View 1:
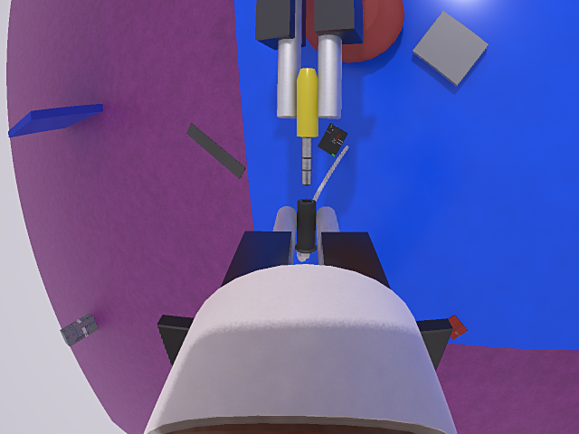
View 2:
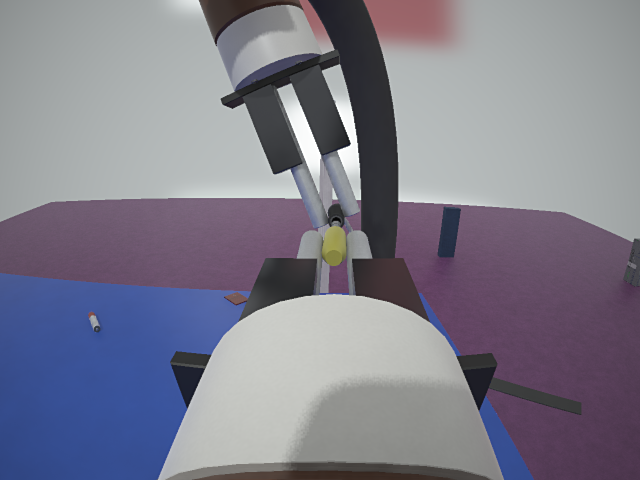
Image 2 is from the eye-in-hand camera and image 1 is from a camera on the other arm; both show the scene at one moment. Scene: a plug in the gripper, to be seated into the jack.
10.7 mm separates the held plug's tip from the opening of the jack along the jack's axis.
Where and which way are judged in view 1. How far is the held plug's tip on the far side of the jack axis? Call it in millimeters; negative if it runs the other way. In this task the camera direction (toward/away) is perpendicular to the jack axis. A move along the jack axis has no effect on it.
-0.1
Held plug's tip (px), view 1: (306,184)
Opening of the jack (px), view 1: (306,201)
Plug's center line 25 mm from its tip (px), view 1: (307,144)
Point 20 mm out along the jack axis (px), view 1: (307,169)
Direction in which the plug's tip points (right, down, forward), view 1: [0.00, 0.94, 0.35]
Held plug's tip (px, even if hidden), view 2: (336,224)
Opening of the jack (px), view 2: (336,221)
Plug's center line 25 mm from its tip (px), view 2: (335,234)
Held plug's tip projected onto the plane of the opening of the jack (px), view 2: (336,221)
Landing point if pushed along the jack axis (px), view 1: (306,201)
